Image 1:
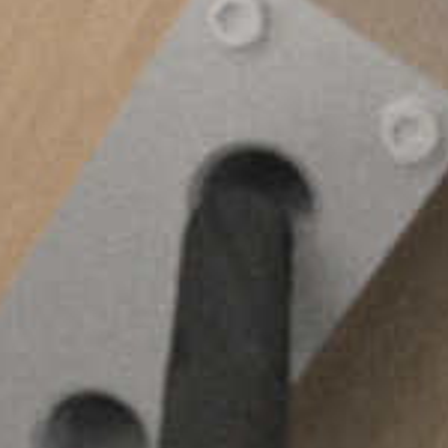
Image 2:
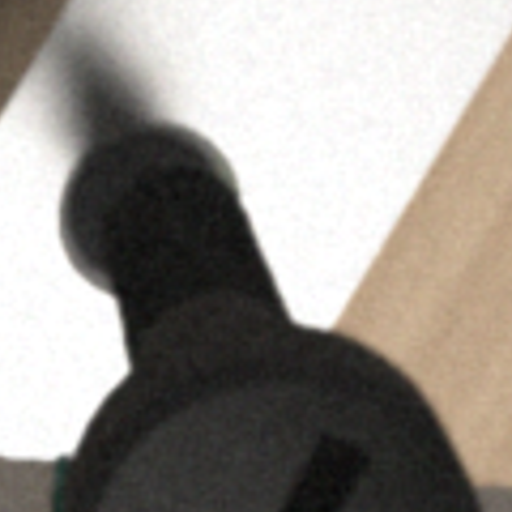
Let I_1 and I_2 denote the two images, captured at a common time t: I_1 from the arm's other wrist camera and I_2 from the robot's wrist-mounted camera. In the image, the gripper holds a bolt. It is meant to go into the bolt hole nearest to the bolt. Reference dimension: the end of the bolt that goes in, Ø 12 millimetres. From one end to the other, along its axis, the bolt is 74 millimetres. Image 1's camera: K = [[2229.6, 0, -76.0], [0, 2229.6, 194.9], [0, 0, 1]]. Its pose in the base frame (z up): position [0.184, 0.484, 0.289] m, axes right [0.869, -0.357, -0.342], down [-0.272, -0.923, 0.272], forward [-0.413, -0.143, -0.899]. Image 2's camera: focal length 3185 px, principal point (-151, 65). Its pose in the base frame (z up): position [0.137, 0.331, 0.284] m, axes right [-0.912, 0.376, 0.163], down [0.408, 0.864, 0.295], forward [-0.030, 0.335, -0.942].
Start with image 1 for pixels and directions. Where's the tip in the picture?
(237, 236)

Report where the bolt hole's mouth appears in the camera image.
(254, 207)

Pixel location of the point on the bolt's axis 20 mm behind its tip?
(231, 318)

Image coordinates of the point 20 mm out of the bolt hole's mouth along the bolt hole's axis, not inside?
(213, 261)

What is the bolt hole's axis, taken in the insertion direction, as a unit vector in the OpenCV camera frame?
[0.34, -0.27, 0.90]

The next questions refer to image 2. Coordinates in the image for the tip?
(176, 236)

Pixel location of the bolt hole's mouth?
(149, 213)

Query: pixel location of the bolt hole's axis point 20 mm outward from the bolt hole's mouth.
(218, 305)

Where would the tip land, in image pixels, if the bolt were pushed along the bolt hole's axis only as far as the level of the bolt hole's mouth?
(150, 201)

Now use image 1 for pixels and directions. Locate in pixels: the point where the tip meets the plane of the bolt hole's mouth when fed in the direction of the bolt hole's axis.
(253, 215)

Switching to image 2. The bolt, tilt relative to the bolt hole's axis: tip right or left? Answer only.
Right

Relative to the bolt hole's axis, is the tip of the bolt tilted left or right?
Right

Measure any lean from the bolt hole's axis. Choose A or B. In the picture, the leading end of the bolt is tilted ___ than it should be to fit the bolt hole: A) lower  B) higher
A

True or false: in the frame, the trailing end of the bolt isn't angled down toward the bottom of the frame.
True

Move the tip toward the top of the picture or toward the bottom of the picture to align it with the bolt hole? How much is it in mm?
1.0 mm down

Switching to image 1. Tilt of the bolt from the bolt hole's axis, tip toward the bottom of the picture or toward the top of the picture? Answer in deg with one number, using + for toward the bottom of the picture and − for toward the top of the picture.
-7

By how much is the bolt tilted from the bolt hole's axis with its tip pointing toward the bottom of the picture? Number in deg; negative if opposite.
-7

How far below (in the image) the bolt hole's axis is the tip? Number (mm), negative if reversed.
1.0
